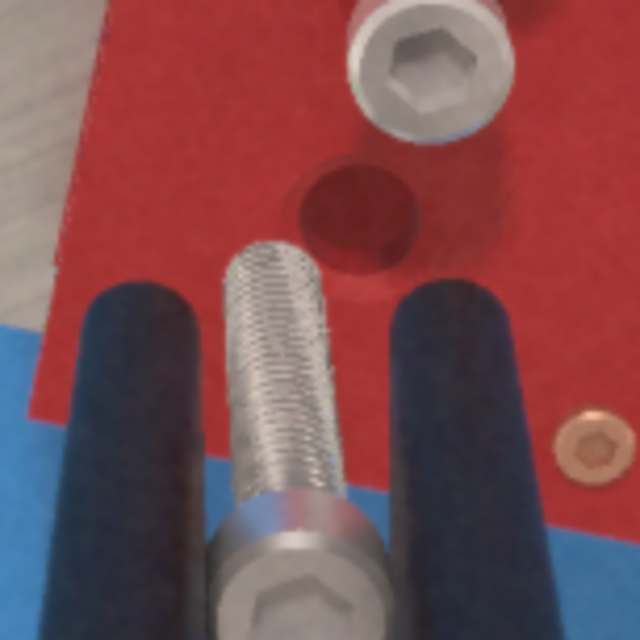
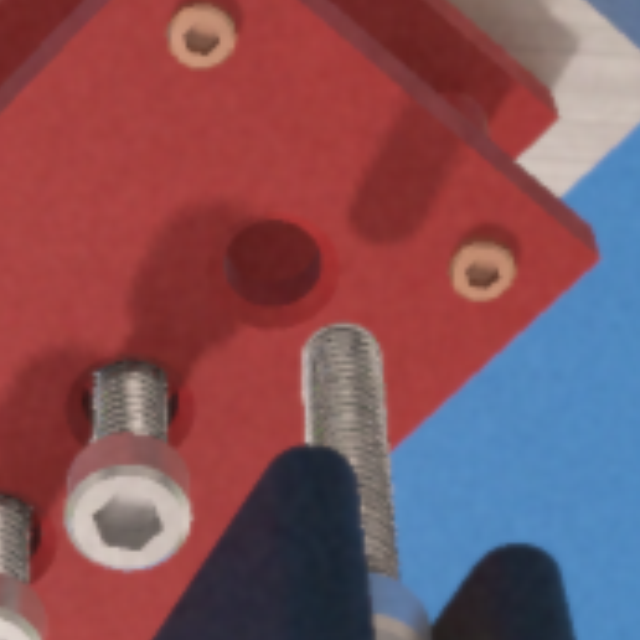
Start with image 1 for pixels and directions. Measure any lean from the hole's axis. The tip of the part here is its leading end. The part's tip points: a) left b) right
a
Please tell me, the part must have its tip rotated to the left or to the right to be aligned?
To the right.
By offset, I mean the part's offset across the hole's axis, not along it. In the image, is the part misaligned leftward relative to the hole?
Yes
